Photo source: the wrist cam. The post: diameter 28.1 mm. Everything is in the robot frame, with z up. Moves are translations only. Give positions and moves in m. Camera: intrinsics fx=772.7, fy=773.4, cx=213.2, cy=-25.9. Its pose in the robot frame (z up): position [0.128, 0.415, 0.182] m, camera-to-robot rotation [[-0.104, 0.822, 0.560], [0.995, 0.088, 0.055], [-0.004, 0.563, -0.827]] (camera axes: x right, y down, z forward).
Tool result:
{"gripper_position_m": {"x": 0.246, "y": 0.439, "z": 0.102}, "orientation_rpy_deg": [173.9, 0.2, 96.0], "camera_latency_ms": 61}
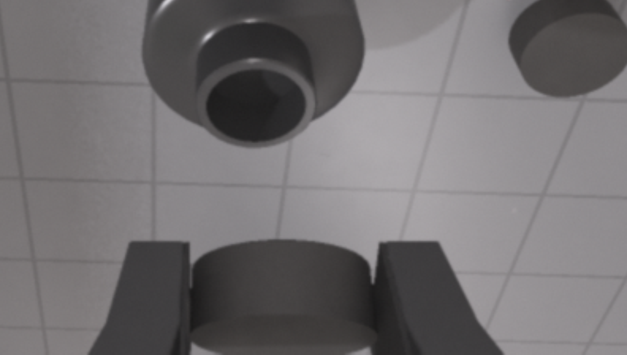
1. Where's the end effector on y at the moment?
0.439
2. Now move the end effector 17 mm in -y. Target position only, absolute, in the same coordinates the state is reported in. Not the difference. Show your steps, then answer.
Now at {"x": 0.246, "y": 0.439, "z": 0.102}
Move by {"x": 0.000, "y": -0.017, "z": 0.000}
x: 0.246 + 0.000 = 0.246
y: 0.439 - 0.017 = 0.422
z: 0.102 + 0.000 = 0.102
Final answer: {"x": 0.246, "y": 0.422, "z": 0.102}
